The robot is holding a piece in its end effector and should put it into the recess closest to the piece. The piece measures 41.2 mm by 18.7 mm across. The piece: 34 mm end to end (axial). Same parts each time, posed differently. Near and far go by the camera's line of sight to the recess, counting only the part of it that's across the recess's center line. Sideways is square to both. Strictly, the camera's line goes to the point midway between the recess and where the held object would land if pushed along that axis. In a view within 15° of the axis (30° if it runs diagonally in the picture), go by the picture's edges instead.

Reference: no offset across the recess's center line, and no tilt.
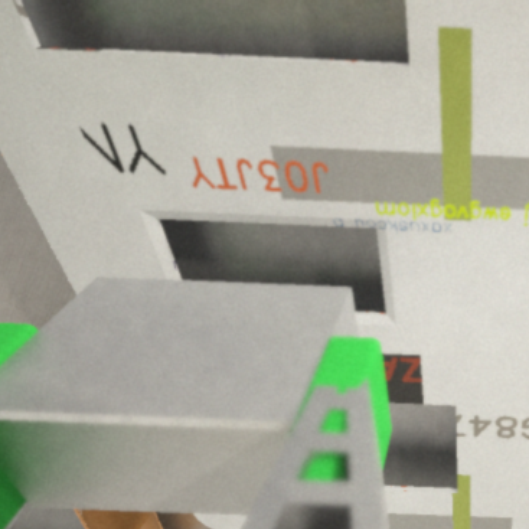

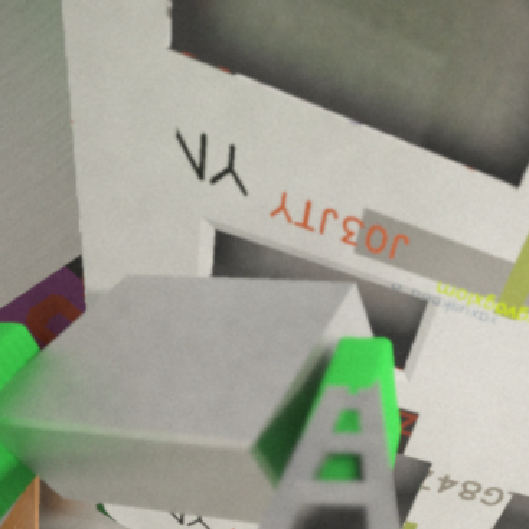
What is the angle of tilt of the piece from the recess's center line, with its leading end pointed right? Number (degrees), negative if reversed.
6
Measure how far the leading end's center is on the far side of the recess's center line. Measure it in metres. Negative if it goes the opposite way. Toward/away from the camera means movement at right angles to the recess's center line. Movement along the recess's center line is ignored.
-0.0040
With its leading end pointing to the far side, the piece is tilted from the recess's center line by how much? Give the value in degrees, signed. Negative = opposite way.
-13
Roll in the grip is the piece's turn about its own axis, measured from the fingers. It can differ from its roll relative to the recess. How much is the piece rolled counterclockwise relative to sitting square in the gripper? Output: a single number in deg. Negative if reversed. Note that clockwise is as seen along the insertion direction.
7
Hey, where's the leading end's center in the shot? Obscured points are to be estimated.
[261, 322]
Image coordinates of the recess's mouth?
[316, 309]
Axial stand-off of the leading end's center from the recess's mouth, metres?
0.0173 m
